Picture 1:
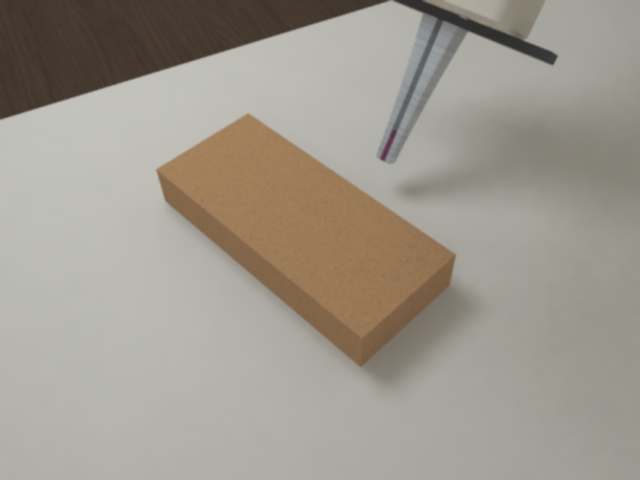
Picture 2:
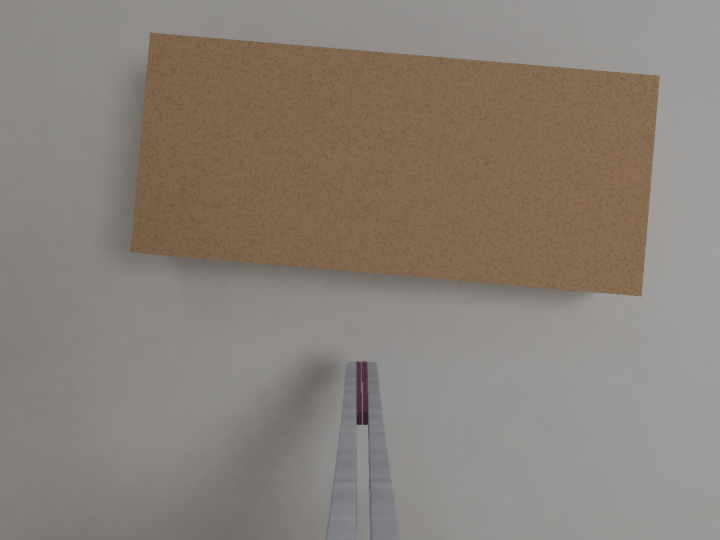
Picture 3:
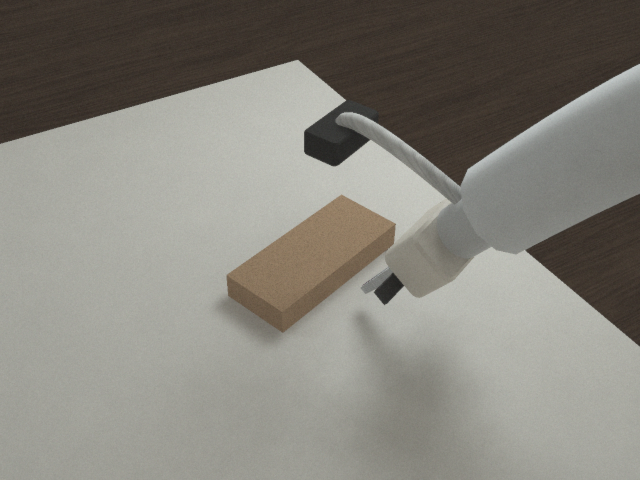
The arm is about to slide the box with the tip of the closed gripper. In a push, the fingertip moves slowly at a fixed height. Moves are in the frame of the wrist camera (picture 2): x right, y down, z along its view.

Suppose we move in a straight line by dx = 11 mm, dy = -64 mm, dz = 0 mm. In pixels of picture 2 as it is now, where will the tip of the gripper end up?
(393, 183)

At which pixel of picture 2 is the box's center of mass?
(392, 173)

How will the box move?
It slides along with almost no turn.
